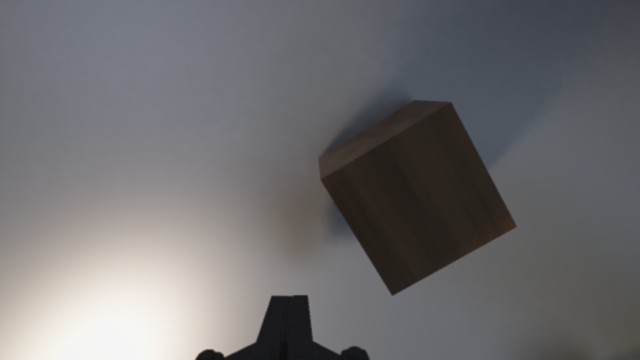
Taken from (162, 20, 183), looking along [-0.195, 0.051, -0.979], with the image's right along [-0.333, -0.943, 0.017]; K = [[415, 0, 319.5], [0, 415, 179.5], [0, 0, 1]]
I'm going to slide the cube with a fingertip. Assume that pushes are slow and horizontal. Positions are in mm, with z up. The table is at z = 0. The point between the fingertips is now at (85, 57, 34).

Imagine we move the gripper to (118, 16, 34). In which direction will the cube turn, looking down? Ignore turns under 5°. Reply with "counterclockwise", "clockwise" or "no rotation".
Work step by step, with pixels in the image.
The push goes from (290, 314) to (363, 205).
In the image, it goes mostly up.
The center of mass is at (404, 187). Projected to the push's height, it's at (410, 193).
The push's line passes left of the center of mass.
Pushing up, left of the center of mass, turns it clockwise.
Answer: clockwise

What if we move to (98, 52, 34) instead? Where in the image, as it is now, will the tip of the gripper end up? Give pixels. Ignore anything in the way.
(290, 281)

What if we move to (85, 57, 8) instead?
(293, 284)

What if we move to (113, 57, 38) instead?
(264, 256)

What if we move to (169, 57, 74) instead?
(169, 116)
